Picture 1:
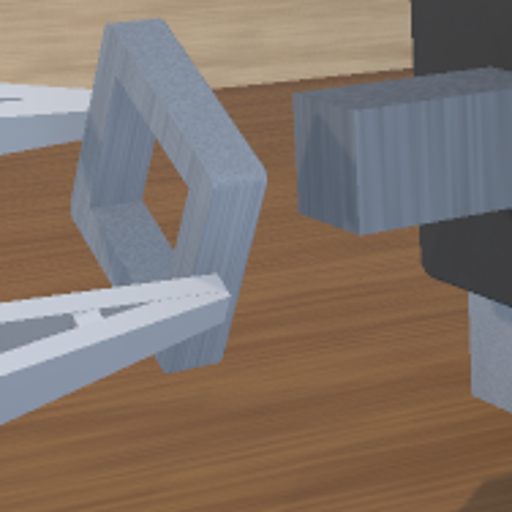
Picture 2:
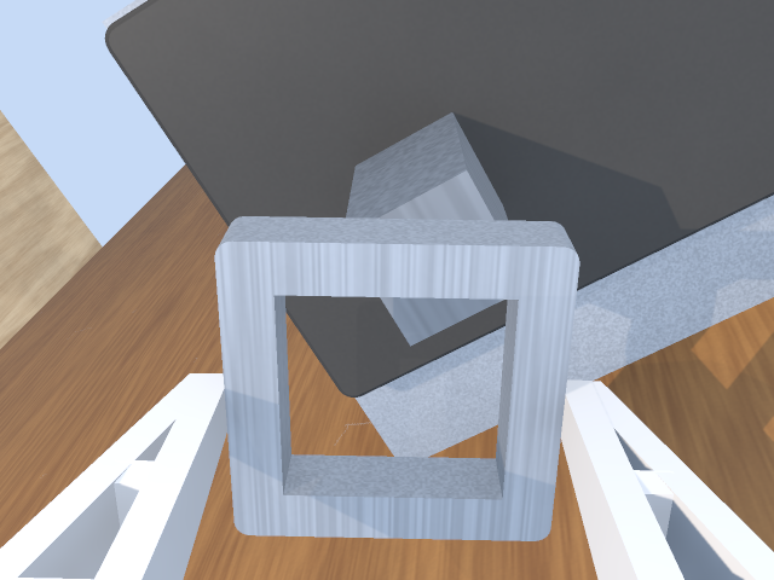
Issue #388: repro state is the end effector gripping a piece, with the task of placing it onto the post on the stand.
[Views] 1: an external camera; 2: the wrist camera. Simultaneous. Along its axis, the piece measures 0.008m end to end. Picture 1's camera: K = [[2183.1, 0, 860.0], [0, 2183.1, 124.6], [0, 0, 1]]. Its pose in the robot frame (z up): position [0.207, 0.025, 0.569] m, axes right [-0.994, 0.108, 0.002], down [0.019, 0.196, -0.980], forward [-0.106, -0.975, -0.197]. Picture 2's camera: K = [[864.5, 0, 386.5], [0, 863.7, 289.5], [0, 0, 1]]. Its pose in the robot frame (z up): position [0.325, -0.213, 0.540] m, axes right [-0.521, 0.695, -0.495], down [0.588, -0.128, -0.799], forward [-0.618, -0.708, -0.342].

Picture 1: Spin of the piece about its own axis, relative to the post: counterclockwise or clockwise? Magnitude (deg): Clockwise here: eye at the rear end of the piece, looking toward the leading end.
Clockwise, 30 deg
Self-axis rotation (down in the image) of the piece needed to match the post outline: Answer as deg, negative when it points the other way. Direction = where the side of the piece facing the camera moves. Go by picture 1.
-30
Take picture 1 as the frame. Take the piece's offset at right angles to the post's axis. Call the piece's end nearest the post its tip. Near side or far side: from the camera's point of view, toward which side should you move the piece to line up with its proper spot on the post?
Near side
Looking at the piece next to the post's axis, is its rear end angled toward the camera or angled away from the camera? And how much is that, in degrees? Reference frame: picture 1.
0 deg
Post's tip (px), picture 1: (325, 163)
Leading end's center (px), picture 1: (190, 190)
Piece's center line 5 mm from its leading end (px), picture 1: (157, 195)
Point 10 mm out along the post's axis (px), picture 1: (261, 173)
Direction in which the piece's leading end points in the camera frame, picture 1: [0.74, -0.13, 0.66]
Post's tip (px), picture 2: (437, 262)
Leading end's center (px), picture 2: (394, 366)
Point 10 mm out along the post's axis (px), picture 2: (440, 293)
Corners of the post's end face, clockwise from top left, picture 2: (342, 237), (466, 170), (530, 286), (410, 346)
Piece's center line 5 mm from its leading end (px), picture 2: (394, 388)
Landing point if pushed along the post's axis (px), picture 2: (396, 304)
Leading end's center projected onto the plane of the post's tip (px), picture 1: (300, 172)
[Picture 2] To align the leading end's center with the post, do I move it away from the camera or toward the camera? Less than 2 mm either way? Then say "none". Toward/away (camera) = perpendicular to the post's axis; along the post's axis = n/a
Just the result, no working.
Toward
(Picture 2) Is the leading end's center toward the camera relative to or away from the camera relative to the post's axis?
Away
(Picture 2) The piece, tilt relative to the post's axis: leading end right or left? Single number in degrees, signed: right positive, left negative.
0
